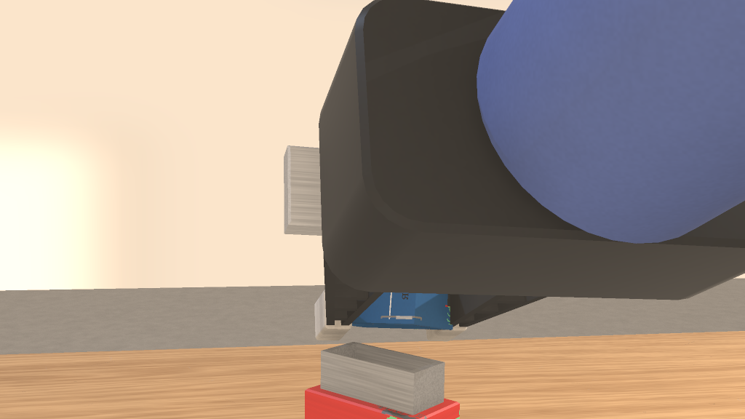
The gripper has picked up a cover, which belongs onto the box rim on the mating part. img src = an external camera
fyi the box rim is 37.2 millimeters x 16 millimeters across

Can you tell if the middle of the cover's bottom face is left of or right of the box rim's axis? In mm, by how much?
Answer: right, 1.7 mm
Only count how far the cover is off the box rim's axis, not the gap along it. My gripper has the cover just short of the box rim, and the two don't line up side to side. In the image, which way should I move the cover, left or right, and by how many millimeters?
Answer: Left, 1.7 mm
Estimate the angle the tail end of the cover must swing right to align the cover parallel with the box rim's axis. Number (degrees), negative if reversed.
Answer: -3
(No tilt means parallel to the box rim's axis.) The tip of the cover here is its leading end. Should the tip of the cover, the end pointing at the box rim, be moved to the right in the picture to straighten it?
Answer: Yes
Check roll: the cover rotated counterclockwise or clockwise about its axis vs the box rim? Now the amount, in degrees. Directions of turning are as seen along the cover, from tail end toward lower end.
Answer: clockwise, 6°
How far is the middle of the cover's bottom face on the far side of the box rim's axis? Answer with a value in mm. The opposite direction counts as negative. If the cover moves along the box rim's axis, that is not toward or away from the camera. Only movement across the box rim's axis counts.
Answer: 10.9
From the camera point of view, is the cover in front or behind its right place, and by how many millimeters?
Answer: Behind, 10.9 mm
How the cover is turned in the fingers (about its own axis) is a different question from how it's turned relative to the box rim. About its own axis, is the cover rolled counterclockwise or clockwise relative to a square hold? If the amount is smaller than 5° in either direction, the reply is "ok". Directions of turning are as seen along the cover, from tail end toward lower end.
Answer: counterclockwise
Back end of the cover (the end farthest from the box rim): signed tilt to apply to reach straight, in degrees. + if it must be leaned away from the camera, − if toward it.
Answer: -16°
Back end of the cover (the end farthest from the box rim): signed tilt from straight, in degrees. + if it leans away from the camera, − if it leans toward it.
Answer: 16°
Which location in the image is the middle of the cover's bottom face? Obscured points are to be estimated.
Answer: (387, 326)
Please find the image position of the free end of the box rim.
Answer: (381, 356)
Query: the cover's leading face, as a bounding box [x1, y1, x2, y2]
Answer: [325, 322, 452, 330]
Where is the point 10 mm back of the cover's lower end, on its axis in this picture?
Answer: (389, 295)
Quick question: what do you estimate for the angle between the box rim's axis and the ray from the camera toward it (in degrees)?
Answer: 75°
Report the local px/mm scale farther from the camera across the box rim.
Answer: 0.8
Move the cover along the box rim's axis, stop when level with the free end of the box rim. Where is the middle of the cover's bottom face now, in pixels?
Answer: (386, 347)
